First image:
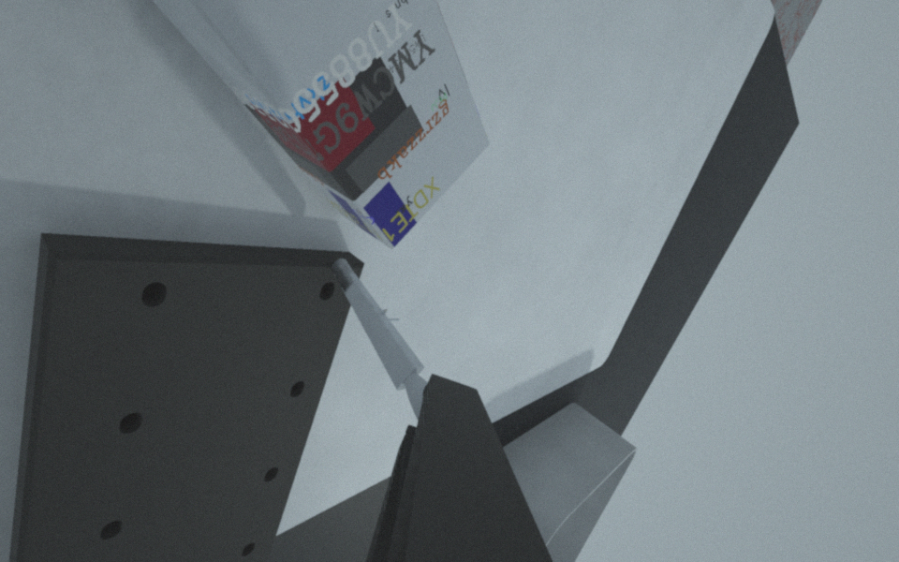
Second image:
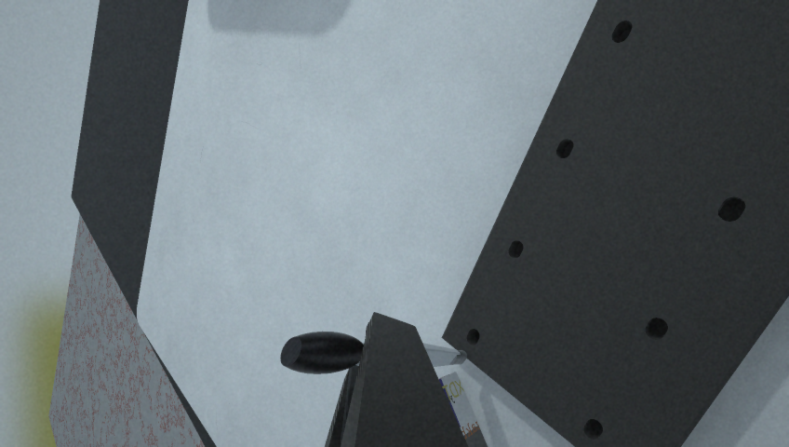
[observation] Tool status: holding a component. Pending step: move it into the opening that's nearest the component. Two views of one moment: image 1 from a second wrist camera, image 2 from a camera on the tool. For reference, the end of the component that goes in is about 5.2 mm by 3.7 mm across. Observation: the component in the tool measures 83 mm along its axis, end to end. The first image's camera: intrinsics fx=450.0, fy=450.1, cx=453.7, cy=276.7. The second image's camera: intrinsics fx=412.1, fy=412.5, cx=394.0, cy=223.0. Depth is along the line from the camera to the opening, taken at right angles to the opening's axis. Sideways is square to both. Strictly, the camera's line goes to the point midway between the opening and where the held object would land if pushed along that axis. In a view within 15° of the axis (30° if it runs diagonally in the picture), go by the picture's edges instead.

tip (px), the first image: (338, 264)
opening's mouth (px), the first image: (327, 291)
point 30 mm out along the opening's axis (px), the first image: (389, 347)
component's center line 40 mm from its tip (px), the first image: (409, 376)
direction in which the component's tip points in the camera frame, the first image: [-0.55, -0.69, 0.48]
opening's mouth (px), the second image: (473, 336)
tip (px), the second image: (461, 357)
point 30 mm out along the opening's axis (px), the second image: (421, 355)
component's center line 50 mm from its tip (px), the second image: (384, 354)
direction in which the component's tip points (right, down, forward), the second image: [0.52, 0.28, 0.81]
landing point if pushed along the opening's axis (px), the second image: (462, 357)
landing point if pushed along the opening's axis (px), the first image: (336, 263)
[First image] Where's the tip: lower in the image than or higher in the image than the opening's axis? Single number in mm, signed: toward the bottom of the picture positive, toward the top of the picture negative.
-7.7
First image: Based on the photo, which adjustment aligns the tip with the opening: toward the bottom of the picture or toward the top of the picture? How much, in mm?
down, 7.7 mm
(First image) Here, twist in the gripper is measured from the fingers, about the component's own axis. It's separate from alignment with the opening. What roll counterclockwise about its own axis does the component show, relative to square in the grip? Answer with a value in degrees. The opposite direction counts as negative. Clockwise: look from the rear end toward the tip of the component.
-4
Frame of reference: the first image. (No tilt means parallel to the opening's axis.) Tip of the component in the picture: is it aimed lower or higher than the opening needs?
higher
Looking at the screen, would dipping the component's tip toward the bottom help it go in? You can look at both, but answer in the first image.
Yes
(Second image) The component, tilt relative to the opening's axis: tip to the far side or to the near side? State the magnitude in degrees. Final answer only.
far side, 14 degrees
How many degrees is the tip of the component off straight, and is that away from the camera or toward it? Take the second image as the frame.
14°, away from the camera
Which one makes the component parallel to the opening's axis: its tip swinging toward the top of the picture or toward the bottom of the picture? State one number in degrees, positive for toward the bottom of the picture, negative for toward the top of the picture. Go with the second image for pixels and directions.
-9
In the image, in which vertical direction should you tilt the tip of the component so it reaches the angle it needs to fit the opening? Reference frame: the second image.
Up
